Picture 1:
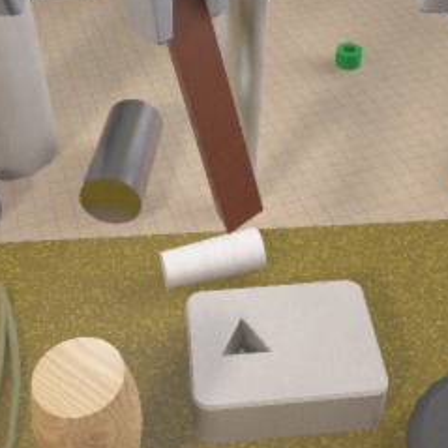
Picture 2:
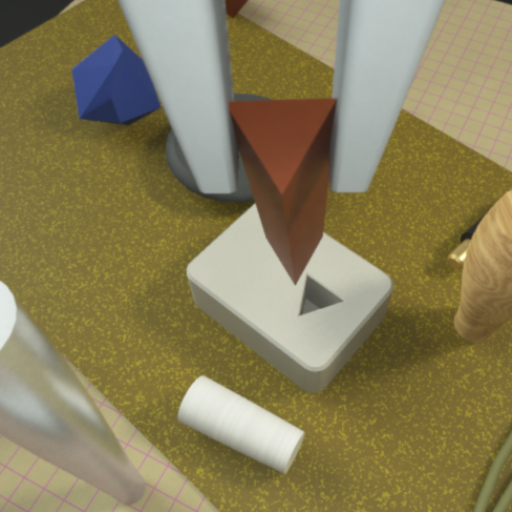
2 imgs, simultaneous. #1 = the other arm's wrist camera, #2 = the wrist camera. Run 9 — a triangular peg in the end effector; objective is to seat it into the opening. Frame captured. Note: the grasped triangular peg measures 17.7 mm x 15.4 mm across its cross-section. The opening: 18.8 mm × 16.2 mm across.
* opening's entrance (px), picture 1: [244, 340]
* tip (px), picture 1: [236, 219]
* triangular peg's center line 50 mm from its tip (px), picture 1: [198, 88]
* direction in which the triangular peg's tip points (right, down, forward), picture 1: [0.25, 0.90, 0.35]
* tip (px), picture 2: [294, 253]
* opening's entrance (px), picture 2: [316, 296]
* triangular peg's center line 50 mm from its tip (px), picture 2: [289, 207]
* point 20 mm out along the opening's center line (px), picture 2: [319, 268]
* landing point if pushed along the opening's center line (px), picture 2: [293, 325]
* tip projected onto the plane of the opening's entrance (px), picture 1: [237, 307]

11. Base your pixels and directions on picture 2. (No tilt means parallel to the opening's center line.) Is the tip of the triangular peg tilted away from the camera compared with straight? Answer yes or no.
yes

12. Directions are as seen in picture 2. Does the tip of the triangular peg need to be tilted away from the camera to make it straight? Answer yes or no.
no

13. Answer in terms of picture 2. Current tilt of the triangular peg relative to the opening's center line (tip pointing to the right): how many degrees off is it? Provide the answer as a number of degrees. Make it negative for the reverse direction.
0.6

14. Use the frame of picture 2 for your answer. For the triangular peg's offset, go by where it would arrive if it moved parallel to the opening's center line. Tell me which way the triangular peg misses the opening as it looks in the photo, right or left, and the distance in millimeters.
Left, 8 millimeters

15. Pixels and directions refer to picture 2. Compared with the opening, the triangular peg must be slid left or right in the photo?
Right

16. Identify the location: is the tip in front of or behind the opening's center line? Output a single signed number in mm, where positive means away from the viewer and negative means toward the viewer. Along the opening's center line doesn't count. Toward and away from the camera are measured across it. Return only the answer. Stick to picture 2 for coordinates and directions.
-13

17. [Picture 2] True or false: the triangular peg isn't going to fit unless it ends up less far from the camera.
False

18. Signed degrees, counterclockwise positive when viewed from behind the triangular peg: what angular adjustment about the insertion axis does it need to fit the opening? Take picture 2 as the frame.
-40.5

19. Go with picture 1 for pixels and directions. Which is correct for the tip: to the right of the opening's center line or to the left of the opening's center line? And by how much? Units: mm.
left, 3 mm

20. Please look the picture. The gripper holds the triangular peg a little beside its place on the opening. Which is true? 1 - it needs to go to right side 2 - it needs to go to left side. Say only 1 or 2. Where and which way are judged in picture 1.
1
